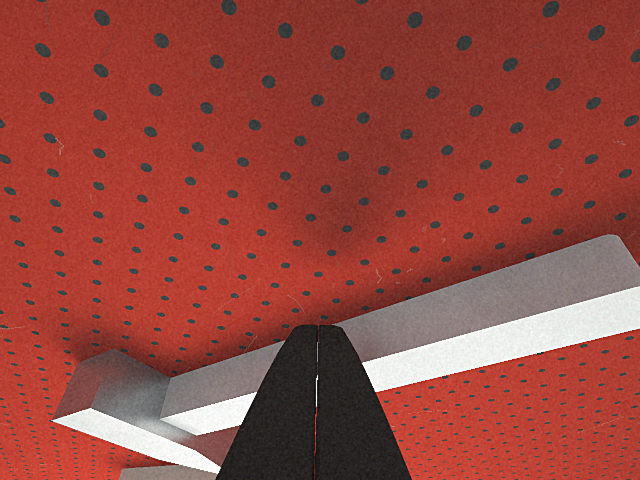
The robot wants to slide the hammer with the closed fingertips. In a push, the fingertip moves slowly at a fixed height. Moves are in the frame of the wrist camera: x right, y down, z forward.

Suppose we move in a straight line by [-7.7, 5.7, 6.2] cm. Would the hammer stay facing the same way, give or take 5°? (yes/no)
yes
